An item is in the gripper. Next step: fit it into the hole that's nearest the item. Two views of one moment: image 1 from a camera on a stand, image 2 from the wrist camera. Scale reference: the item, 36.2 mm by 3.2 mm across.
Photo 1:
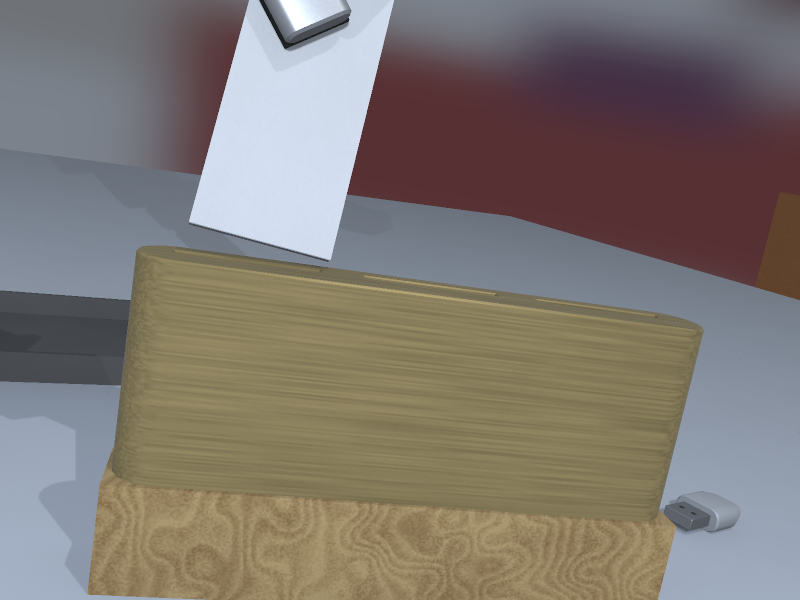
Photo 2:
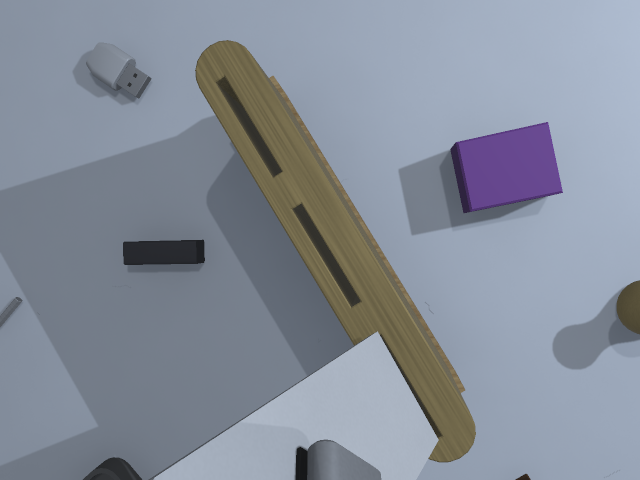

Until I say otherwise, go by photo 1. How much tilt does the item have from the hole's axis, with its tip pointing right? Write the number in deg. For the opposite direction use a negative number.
-6

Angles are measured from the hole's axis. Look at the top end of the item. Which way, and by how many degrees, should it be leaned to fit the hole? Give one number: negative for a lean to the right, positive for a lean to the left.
+6°
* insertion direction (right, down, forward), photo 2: [0.12, -0.01, 0.99]

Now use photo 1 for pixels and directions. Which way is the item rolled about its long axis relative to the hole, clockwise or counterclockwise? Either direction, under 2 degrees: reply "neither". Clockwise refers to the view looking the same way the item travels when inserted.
neither

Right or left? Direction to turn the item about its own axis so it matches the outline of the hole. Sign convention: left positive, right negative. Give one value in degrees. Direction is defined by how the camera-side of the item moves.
0
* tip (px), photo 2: [403, 386]
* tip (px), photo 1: [260, 242]
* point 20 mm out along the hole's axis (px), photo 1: [259, 182]
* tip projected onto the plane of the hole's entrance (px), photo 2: [402, 381]
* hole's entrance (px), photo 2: [406, 388]
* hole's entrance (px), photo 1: [248, 261]
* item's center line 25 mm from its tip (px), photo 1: [284, 149]

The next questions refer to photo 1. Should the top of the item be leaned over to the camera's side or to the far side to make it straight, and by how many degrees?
To the camera's side, 18 degrees.

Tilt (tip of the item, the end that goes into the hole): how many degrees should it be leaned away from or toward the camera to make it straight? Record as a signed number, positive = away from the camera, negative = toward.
18°
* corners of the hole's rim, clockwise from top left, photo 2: [370, 340], [380, 334], [442, 436], [432, 441]
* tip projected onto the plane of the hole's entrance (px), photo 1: [257, 262]
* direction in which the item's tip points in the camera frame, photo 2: [0.44, -0.06, 0.90]
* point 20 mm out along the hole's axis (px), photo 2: [409, 409]

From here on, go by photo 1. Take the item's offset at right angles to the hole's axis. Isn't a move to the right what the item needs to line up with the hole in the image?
No

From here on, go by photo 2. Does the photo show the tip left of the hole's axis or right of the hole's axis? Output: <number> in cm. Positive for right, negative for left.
-0.08

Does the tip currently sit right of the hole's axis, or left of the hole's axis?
left
